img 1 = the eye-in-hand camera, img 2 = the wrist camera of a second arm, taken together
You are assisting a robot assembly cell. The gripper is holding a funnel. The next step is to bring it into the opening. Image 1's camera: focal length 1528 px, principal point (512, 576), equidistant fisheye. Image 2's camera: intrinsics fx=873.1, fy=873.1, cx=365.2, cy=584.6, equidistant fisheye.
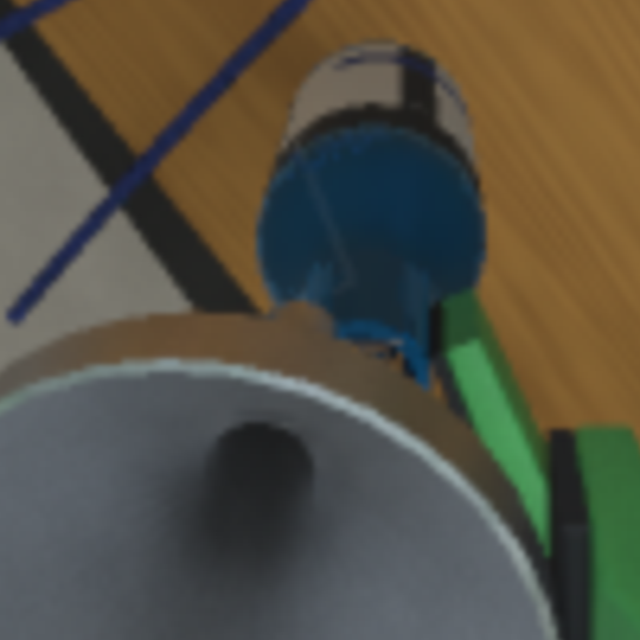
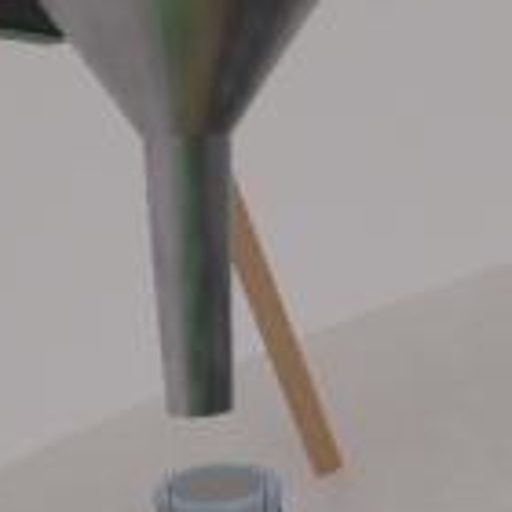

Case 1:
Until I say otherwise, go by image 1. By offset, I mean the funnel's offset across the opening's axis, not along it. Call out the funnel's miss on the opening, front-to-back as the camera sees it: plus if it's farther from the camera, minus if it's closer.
-8.2 mm
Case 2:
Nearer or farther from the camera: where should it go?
farther
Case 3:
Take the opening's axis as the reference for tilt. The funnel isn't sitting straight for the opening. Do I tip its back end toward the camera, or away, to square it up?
Away
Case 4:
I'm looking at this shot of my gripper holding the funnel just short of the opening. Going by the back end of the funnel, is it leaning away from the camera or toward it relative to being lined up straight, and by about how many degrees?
Toward the camera, 3°
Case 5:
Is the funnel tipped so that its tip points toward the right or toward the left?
Its tip points toward the right.
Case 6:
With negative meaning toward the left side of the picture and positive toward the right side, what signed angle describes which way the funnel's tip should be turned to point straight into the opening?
-2°
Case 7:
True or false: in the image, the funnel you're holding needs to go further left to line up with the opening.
False
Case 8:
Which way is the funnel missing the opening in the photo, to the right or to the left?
It's missing it to the left.
